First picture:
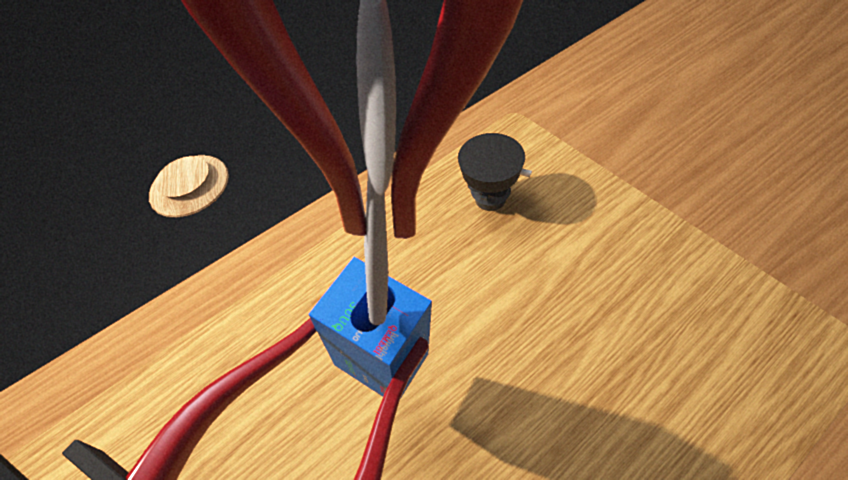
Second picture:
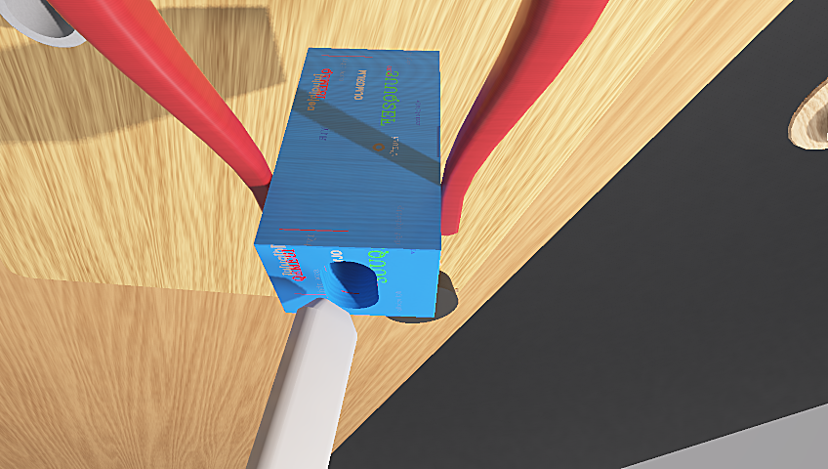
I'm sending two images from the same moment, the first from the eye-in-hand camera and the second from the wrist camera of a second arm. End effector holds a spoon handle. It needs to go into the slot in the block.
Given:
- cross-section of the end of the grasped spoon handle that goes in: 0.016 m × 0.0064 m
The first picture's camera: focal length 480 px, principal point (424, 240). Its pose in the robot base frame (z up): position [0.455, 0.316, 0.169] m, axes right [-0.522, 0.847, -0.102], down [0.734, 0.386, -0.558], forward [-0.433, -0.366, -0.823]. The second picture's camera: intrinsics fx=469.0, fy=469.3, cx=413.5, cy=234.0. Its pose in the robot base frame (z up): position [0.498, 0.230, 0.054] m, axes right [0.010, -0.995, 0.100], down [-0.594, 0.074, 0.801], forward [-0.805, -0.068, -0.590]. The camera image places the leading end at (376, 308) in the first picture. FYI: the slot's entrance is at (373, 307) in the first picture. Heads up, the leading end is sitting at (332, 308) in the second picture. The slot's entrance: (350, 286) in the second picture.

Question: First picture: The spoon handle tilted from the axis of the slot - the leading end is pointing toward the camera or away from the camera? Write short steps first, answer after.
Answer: If it were straight, the spoon handle would be seen about 23° from end-on
It's seen about 18° from end-on
Its tail end leans 23 - 18 = 5° toward the camera, so its leading end points away from the camera
Answer: Away

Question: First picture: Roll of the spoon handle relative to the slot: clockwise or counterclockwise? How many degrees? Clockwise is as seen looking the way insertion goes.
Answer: Counterclockwise, 40°

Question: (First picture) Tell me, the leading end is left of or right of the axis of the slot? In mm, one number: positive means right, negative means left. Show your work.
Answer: Leading end at (376, 308), slot at (373, 307)
Gap along the axis ≈ 6.5 mm
Pushed straight in, it lands at (377, 314)
Its miss has a component of 2.9 px right
Scale that way ≈ 2.51 px/mm
Offset = 2.9 / 2.51 = 1.2 mm
Answer: 1.2

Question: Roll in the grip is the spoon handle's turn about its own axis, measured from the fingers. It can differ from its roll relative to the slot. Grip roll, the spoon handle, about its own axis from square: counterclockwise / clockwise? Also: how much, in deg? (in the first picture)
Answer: Counterclockwise, 12°

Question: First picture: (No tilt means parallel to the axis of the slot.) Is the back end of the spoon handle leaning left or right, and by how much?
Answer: Right, 3°

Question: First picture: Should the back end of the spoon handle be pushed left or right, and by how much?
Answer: Left, 3°

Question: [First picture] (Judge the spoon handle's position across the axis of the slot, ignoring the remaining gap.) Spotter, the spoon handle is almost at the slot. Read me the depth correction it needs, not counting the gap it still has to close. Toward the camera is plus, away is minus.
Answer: -3.4 mm

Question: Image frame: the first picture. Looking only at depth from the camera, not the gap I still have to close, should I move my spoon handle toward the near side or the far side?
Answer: Toward the far side.
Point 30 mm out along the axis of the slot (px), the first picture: (366, 273)
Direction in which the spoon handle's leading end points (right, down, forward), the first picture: [-0.09, 0.44, 0.90]
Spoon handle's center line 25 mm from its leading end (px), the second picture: (301, 422)
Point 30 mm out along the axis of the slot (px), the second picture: (334, 419)
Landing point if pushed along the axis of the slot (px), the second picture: (336, 282)
